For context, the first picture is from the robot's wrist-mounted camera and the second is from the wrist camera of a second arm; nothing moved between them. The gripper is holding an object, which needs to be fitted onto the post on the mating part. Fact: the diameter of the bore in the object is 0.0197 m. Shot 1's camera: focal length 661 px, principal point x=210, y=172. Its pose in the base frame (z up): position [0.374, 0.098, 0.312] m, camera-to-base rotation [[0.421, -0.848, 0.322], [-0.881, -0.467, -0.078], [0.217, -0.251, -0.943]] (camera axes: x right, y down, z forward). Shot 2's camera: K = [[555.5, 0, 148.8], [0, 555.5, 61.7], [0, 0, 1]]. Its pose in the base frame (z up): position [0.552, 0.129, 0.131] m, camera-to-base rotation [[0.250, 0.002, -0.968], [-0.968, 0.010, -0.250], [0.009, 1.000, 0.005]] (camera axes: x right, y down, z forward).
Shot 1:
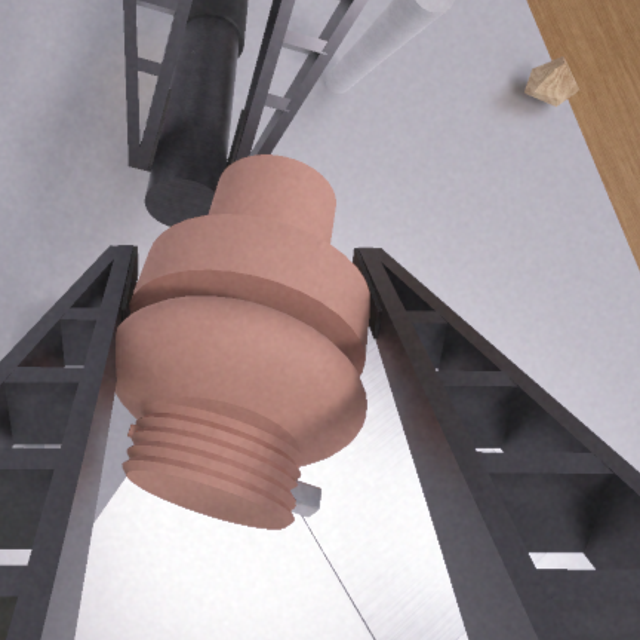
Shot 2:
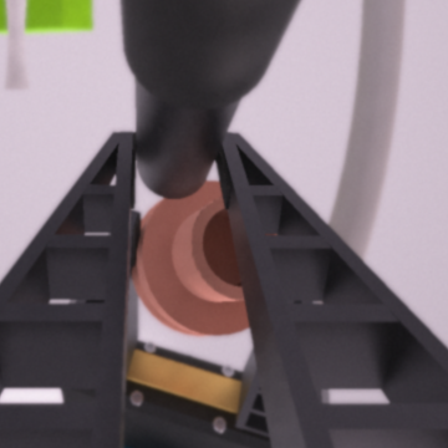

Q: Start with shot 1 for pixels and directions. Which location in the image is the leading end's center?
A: x=276, y=196

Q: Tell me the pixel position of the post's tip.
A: x=183, y=205

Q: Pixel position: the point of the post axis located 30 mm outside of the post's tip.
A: x=166, y=314

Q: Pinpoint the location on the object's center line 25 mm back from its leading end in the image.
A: x=254, y=292

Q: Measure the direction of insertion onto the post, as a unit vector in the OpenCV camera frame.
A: [0.09, -0.73, 0.68]

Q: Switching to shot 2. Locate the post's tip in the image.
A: x=173, y=162

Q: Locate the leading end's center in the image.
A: x=240, y=245

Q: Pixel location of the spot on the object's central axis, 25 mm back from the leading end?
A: x=214, y=254

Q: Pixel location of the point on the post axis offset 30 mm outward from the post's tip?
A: x=168, y=189

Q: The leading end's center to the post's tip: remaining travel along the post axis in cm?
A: 0.75 cm

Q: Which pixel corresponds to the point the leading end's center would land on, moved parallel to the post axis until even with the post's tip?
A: x=245, y=241

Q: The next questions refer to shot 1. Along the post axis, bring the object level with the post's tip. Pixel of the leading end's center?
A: x=277, y=171

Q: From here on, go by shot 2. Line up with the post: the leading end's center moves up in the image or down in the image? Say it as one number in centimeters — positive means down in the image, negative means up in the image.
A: -1.94

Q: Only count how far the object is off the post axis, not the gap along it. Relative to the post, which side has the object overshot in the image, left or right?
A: Right

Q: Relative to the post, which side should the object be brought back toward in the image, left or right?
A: Left

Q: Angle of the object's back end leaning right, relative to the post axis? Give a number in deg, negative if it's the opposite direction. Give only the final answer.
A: -8.2

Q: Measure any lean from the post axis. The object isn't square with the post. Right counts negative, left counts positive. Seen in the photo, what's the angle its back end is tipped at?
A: 8.2°

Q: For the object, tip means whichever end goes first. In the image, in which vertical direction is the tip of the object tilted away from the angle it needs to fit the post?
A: Down

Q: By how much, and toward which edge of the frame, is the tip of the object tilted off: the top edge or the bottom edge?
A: 1.8° toward the bottom edge

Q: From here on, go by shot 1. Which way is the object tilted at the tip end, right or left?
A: Right
